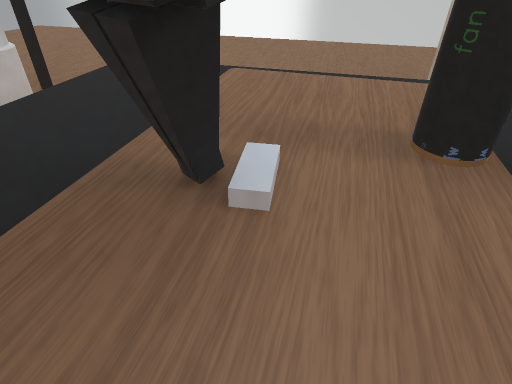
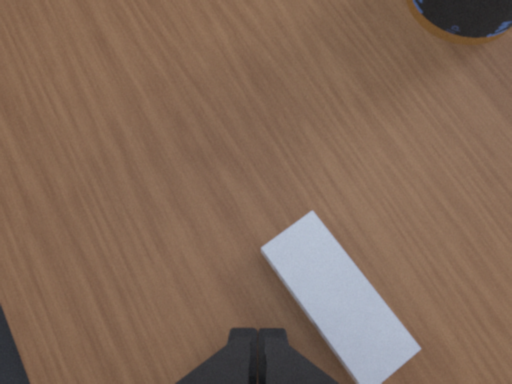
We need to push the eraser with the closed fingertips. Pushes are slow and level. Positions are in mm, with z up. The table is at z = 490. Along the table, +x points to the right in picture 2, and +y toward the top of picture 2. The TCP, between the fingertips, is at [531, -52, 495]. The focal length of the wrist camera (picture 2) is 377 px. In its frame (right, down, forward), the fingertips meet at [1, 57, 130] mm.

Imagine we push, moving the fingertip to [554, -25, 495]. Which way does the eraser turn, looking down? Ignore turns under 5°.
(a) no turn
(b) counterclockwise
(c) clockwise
c
